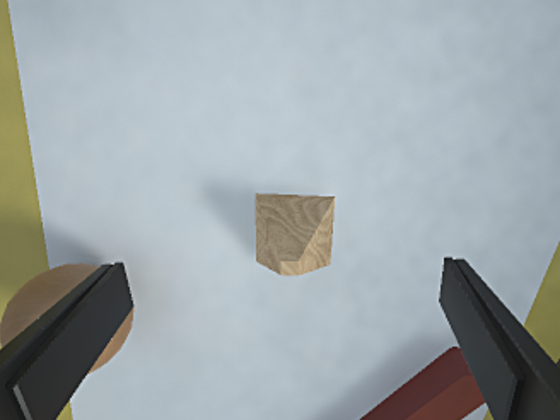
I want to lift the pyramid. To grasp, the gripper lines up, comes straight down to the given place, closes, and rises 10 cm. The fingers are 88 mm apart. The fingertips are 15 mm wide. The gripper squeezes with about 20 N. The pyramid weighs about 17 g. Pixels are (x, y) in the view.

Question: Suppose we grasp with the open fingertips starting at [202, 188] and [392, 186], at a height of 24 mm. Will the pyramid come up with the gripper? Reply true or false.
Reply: false
